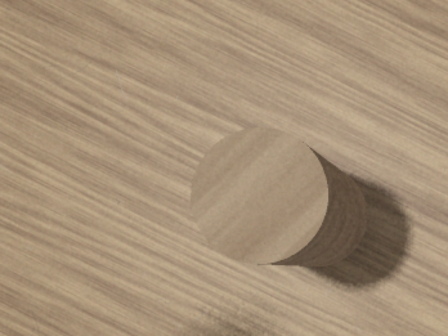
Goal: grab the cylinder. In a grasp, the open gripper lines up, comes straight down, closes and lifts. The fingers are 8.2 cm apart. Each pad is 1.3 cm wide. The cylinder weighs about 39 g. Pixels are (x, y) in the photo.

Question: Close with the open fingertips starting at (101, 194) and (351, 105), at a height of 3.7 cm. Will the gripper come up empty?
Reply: Yes.
